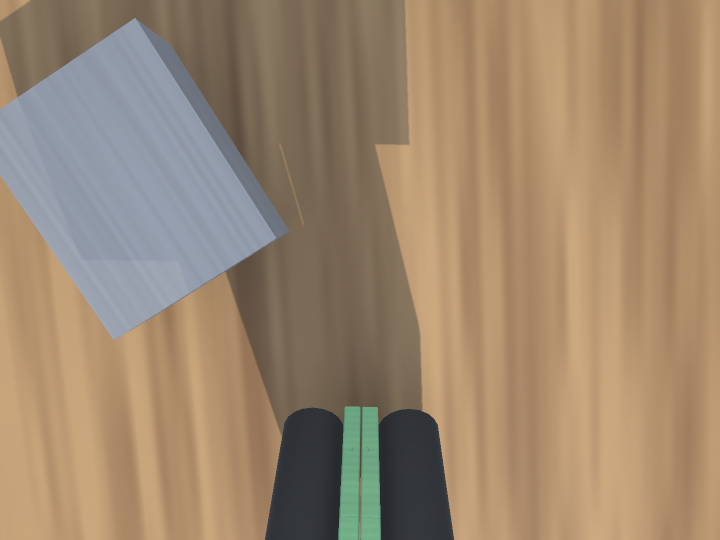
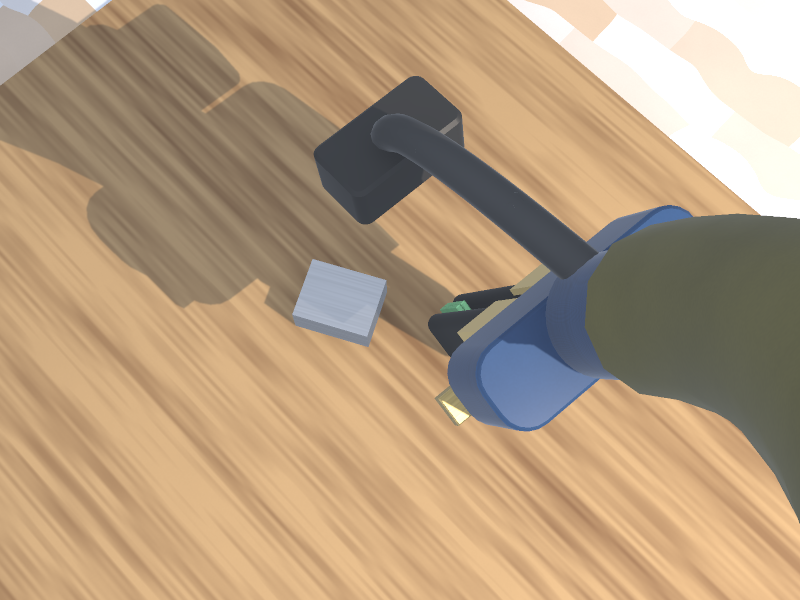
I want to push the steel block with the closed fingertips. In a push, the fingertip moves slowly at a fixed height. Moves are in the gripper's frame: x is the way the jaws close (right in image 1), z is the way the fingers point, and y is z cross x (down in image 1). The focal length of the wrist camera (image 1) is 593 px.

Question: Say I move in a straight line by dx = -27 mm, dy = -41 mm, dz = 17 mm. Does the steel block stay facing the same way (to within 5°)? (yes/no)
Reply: no

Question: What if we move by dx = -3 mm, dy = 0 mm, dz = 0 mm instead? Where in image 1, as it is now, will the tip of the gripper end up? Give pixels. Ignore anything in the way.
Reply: (343, 459)

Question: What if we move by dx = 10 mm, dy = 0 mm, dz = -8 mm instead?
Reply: (424, 500)

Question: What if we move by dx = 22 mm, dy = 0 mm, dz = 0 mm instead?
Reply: (496, 461)
